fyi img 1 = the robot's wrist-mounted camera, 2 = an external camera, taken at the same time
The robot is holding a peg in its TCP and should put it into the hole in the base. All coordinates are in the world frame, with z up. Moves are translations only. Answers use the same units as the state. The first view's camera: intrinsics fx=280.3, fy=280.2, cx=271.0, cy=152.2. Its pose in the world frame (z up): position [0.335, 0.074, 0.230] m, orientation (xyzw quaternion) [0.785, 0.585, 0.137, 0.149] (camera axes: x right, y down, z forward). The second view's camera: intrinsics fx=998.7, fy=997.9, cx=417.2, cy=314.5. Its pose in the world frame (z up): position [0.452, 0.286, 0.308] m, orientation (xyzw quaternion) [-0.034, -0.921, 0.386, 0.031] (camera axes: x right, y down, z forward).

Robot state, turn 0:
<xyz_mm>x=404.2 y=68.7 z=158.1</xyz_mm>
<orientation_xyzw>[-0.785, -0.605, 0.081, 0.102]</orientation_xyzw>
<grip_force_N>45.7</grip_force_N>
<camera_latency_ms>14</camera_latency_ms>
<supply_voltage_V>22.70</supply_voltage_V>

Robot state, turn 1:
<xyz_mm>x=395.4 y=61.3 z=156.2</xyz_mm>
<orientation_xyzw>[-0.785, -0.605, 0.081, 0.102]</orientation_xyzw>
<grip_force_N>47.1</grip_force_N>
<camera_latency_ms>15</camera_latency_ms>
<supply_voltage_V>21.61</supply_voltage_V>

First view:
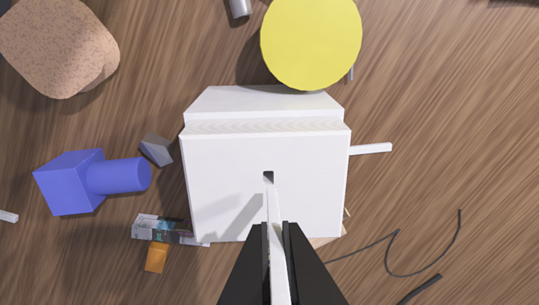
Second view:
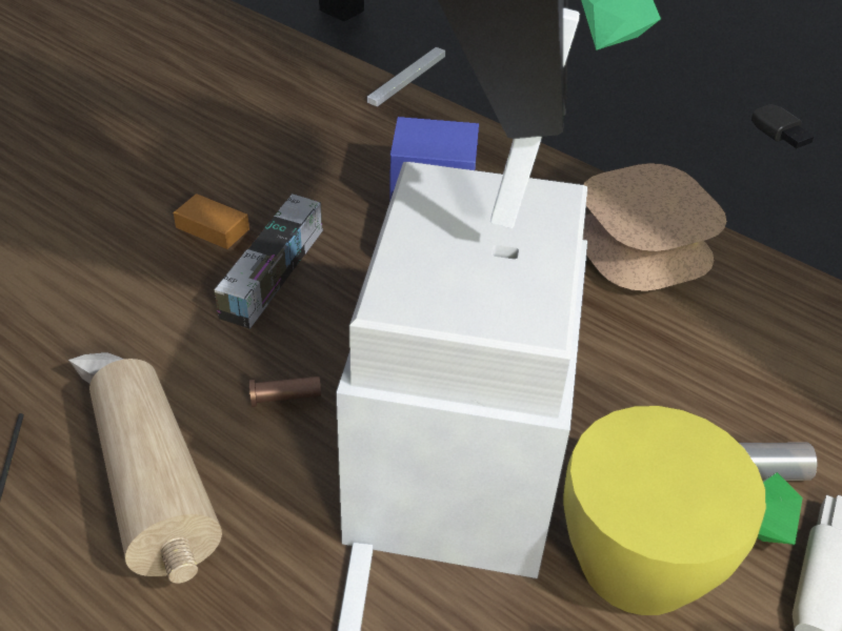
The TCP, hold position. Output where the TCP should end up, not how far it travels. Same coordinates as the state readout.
x=395.4 y=61.3 z=156.2
